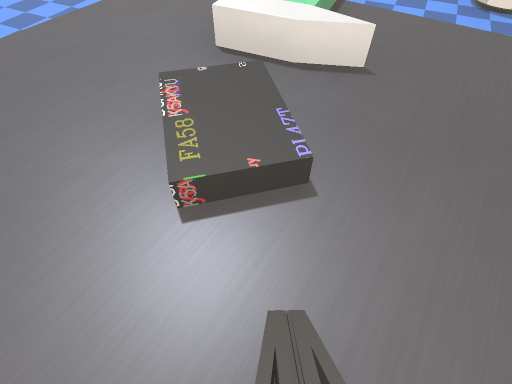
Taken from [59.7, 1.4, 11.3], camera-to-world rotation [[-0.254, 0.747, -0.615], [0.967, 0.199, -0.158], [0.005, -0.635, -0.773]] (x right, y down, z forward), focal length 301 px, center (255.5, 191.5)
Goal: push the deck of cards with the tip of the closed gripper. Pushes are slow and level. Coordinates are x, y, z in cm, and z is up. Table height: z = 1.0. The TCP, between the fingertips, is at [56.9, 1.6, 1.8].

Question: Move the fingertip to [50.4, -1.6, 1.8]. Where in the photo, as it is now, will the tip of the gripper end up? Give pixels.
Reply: [244, 157]

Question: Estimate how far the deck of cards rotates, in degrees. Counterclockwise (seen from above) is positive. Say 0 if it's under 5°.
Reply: 0
